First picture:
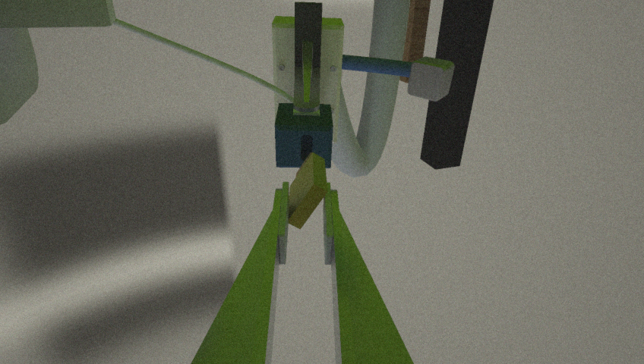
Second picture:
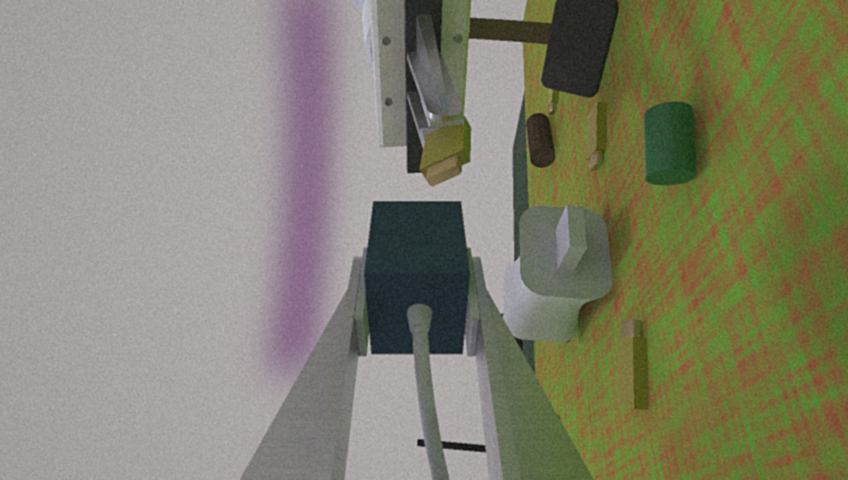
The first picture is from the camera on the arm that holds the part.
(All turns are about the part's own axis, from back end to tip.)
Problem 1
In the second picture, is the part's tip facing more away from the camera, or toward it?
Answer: toward

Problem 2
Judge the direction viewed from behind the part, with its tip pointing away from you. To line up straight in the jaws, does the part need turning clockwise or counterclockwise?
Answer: counterclockwise

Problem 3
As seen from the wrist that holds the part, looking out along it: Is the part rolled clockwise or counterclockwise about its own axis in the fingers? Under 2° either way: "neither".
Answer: clockwise
